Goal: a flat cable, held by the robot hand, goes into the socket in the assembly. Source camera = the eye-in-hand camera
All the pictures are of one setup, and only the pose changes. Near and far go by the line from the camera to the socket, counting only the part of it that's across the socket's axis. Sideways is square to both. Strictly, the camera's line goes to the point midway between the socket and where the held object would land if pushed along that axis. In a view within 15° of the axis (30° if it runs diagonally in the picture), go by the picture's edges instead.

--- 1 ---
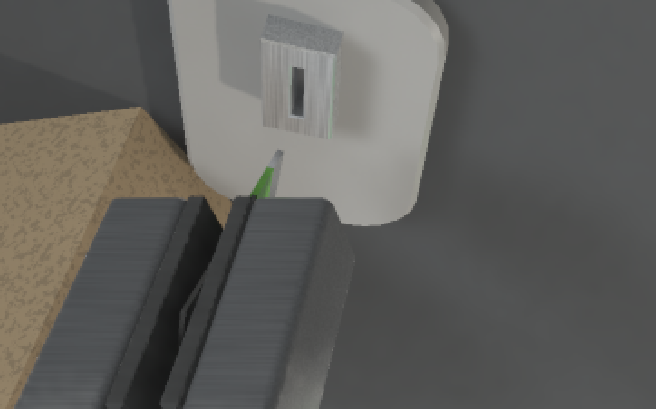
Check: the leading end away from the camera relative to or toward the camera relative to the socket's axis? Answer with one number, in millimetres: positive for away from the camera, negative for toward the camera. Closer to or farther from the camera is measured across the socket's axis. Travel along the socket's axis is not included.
5.9
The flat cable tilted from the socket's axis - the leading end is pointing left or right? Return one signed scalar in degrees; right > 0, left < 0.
8
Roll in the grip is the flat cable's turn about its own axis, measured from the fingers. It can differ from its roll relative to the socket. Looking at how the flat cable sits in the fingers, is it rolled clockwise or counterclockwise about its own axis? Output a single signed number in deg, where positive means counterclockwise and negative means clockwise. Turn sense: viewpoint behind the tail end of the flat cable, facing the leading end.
-22
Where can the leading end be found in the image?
(275, 176)
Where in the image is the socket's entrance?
(297, 93)
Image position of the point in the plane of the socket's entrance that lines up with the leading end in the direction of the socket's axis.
(294, 118)

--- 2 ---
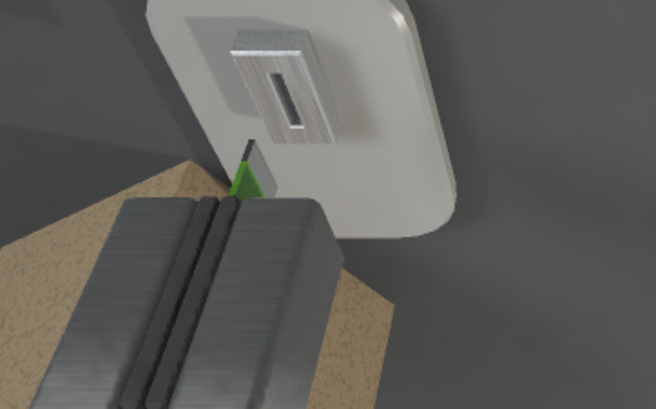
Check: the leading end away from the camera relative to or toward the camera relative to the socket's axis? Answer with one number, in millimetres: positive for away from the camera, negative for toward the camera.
0.0
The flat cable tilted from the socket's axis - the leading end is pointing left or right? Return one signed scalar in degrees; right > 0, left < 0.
0
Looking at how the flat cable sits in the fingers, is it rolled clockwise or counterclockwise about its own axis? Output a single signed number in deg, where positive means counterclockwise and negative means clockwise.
0
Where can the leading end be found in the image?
(263, 163)
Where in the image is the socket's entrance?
(285, 101)
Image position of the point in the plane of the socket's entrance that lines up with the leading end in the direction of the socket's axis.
(285, 101)

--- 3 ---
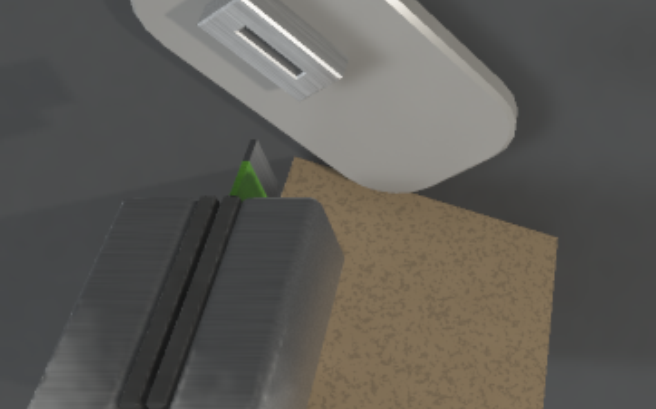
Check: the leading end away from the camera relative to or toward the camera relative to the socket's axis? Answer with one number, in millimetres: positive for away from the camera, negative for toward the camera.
0.1
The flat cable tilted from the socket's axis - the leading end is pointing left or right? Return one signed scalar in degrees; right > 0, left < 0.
0
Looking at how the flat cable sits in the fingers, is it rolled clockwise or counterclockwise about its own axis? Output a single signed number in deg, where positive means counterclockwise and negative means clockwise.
0
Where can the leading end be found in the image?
(265, 164)
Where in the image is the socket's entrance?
(271, 53)
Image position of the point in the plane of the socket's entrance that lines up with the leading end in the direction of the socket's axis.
(300, 64)

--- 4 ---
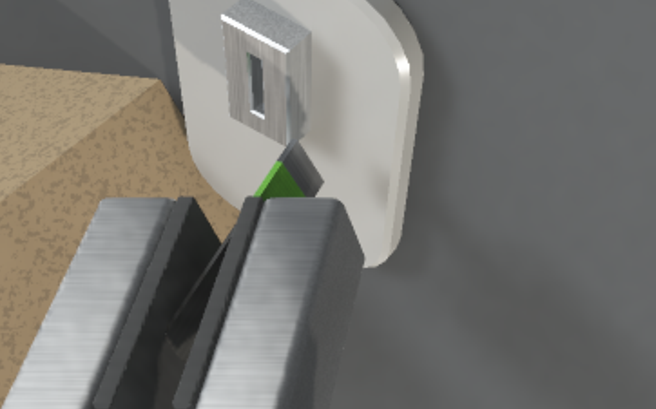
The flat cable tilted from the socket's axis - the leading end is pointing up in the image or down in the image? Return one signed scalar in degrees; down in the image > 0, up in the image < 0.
-11
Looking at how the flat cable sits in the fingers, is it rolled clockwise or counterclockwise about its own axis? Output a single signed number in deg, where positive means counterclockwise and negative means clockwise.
4
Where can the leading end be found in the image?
(308, 160)
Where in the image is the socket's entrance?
(256, 86)
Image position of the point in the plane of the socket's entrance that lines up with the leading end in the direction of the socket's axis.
(314, 154)

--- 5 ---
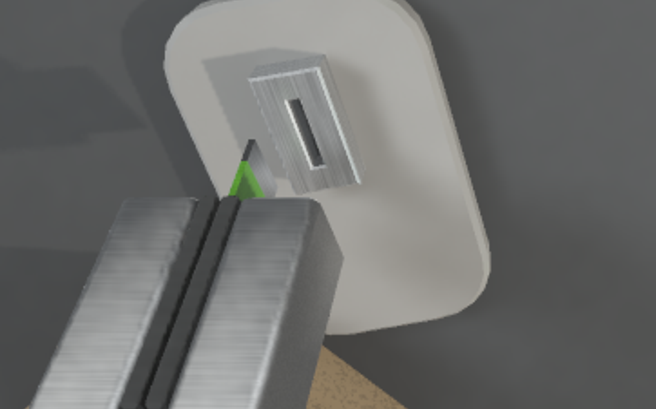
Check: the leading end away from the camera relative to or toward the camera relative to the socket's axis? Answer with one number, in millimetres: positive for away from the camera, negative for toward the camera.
4.2
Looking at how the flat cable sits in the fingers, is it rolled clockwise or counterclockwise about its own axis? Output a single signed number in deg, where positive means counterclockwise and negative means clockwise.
0
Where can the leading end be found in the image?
(263, 163)
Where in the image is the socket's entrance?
(306, 134)
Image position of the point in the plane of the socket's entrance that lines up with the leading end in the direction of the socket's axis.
(273, 146)
